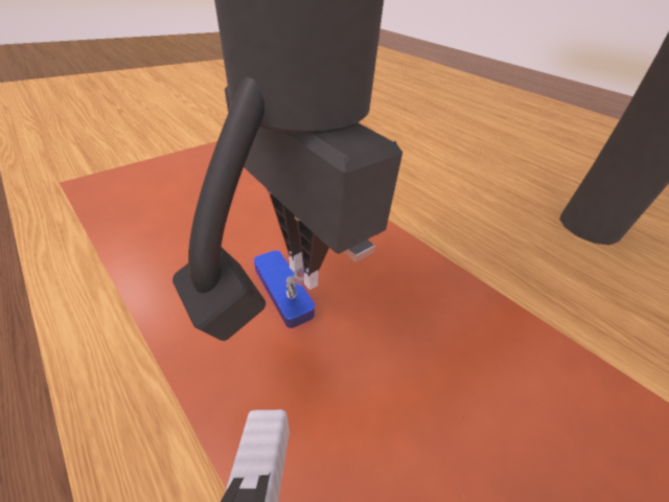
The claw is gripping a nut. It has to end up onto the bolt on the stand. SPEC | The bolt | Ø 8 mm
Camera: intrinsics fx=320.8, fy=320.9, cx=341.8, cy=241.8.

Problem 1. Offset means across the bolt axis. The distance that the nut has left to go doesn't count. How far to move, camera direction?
2.7 mm away from the camera.
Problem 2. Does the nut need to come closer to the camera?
No.
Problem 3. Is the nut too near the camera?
Yes
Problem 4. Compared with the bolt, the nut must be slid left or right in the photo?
Left
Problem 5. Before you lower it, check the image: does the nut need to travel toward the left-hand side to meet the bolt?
Yes
